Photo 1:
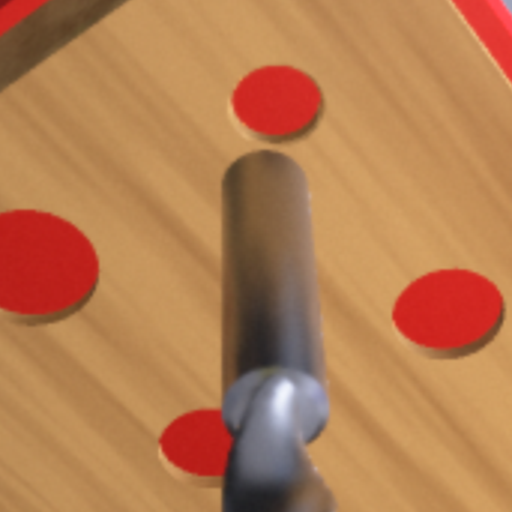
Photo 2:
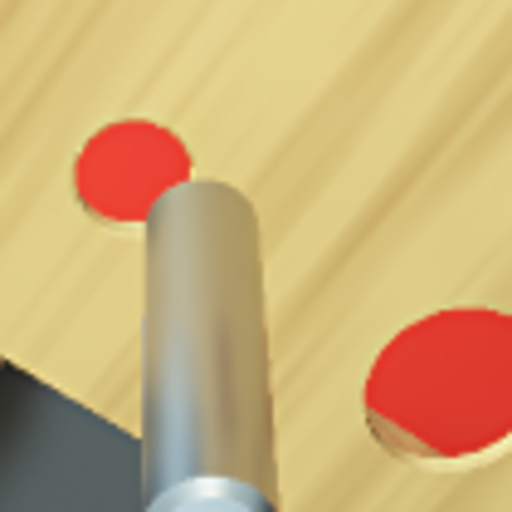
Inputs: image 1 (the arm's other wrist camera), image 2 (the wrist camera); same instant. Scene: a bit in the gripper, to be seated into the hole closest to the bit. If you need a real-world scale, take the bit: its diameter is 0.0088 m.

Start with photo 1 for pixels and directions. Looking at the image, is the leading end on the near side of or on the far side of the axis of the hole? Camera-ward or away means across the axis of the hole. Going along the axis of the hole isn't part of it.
far side
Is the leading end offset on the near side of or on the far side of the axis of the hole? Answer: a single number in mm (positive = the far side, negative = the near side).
4.3
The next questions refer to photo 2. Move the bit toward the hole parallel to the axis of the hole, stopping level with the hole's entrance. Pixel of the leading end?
(193, 179)
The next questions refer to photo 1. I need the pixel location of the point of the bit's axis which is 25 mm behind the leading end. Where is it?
(271, 319)
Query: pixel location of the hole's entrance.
(276, 106)
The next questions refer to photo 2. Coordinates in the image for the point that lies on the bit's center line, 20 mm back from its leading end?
(205, 370)
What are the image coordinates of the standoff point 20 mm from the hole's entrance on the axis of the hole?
(148, 303)
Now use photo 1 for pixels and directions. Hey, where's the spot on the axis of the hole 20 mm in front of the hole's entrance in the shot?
(286, 211)
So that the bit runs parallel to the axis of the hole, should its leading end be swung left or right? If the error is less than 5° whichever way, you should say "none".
none
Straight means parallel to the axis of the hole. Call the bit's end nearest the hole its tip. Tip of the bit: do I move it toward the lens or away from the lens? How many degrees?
Toward the lens, 4.0°
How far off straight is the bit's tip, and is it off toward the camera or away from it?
4.0°, away from the camera
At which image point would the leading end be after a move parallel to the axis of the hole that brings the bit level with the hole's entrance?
(261, 143)
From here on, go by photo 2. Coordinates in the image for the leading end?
(201, 226)
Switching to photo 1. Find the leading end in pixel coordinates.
(264, 184)
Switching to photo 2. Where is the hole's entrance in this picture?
(134, 179)
